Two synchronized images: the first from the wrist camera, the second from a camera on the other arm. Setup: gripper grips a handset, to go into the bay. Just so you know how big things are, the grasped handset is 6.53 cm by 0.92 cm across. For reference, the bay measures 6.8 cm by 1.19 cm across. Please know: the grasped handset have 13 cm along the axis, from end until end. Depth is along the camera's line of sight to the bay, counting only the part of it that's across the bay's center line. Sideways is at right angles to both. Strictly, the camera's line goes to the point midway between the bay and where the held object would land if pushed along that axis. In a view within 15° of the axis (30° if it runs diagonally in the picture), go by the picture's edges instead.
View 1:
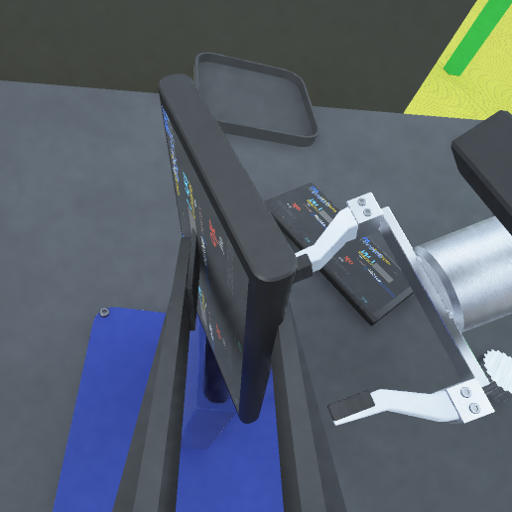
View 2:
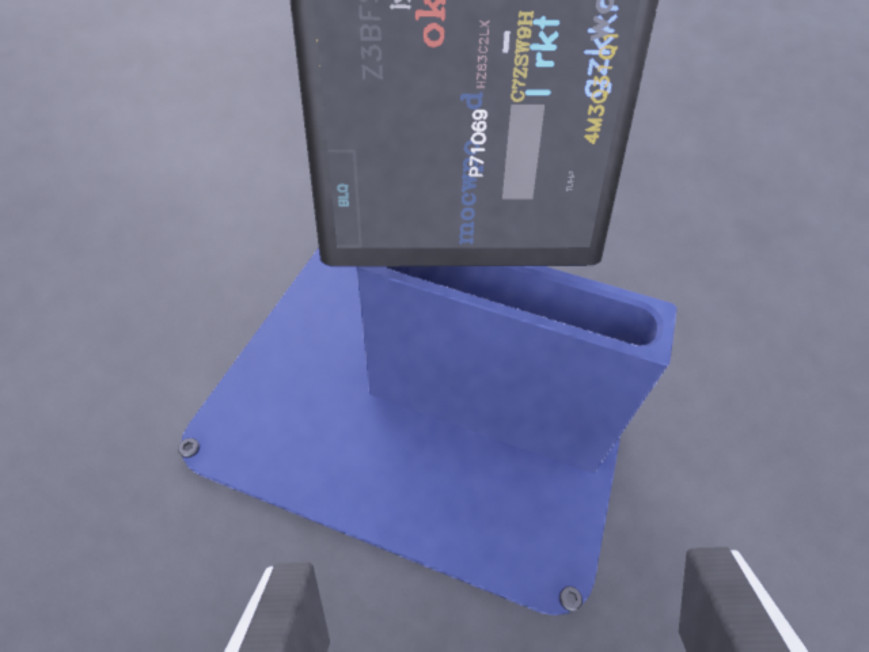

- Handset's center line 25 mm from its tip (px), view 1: (222, 333)
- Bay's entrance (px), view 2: (515, 285)
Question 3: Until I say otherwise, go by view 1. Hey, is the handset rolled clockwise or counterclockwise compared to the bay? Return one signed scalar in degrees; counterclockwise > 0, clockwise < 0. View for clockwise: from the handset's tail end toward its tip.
+23
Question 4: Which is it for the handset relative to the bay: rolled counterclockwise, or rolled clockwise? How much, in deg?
Counterclockwise, 23°
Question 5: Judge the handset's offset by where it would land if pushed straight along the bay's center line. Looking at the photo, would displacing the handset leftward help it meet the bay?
Yes
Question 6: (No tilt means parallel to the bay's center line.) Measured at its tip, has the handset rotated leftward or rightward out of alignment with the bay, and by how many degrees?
Rightward, 10°
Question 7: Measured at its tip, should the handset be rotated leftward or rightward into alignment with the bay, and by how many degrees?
Leftward, 10°
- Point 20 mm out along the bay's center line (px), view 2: (530, 221)
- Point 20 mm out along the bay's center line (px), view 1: (228, 311)
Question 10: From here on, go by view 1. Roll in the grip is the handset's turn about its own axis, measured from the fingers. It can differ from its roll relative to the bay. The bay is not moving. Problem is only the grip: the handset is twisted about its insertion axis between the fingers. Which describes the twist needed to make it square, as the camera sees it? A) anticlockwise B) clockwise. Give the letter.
B
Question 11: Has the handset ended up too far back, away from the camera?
No
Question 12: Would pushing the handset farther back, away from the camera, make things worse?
No
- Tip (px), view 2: (462, 257)
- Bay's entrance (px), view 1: (218, 332)
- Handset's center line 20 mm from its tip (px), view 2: (466, 174)
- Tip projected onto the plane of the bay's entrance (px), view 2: (460, 273)
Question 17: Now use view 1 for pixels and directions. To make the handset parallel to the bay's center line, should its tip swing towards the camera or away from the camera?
Towards
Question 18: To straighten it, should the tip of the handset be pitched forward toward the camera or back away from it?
The tip should be pitched forward toward the camera.
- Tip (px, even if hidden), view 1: (223, 353)
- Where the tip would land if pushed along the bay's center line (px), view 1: (220, 358)
